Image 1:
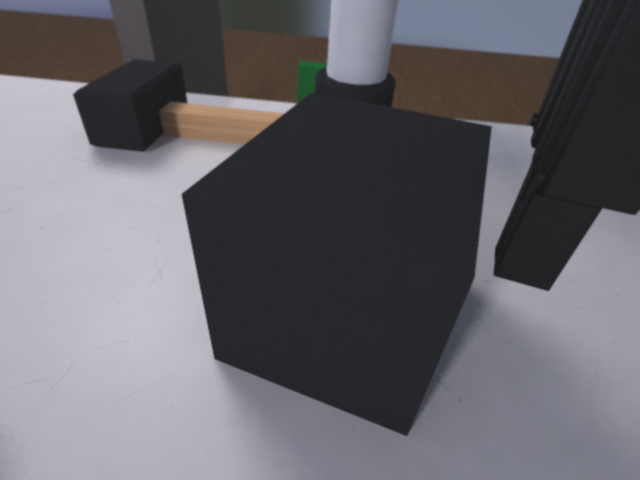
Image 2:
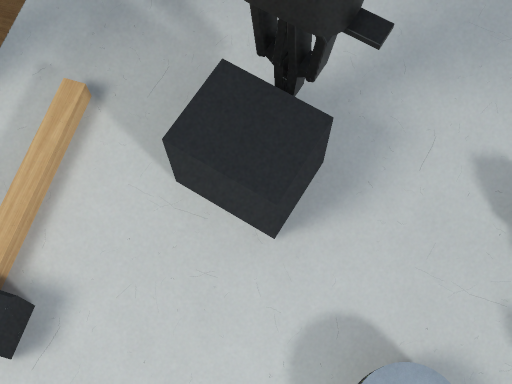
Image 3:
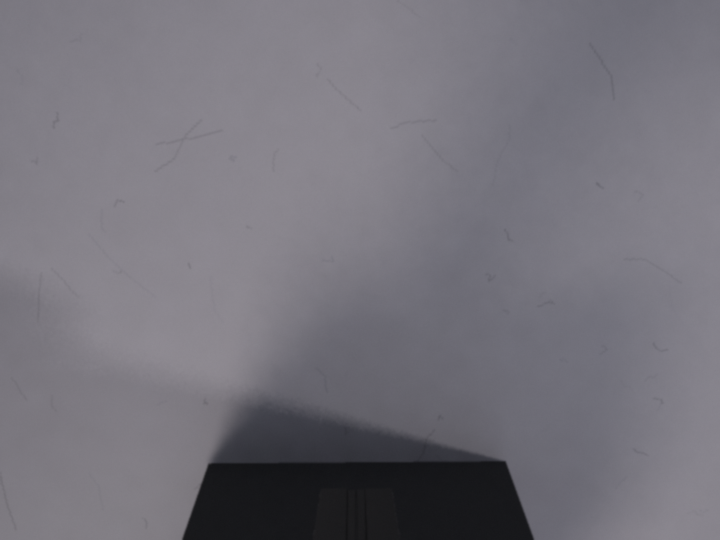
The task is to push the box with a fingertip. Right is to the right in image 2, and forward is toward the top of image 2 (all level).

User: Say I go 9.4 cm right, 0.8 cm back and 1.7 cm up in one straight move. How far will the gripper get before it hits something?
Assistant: All the way
